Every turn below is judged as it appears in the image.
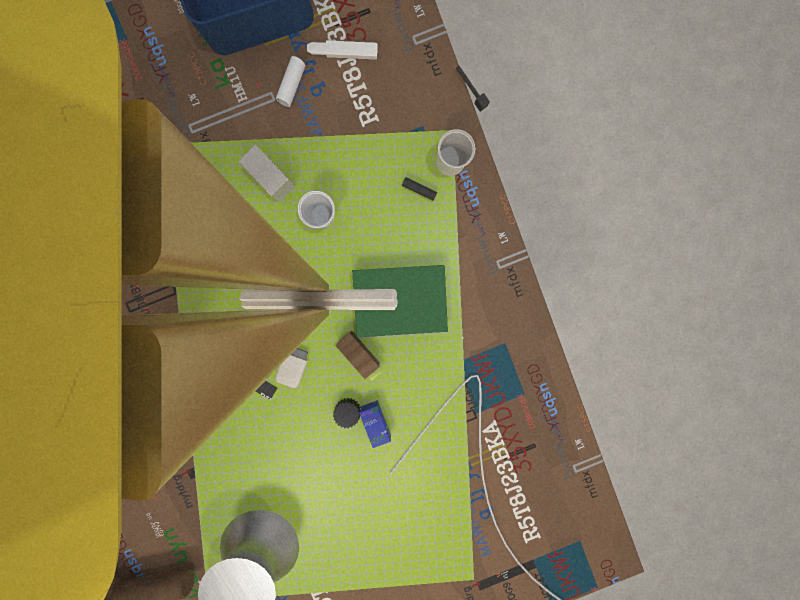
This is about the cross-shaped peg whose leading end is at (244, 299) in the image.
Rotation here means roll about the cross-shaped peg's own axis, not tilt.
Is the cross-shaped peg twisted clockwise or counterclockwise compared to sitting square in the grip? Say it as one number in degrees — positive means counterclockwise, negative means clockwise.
-26.0

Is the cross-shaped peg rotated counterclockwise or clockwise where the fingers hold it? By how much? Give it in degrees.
26.0° clockwise
